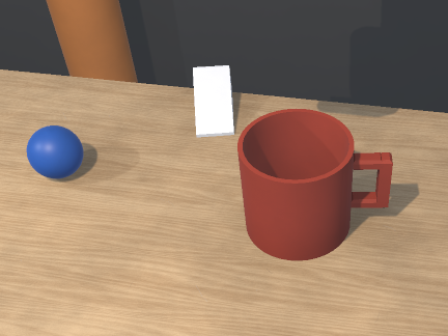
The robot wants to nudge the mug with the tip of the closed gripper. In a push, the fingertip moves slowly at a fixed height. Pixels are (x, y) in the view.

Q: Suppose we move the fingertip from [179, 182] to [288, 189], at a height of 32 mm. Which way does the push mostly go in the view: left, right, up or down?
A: right

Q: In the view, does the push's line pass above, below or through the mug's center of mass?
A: Through it

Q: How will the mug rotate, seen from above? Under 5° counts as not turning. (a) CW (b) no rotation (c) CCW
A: b
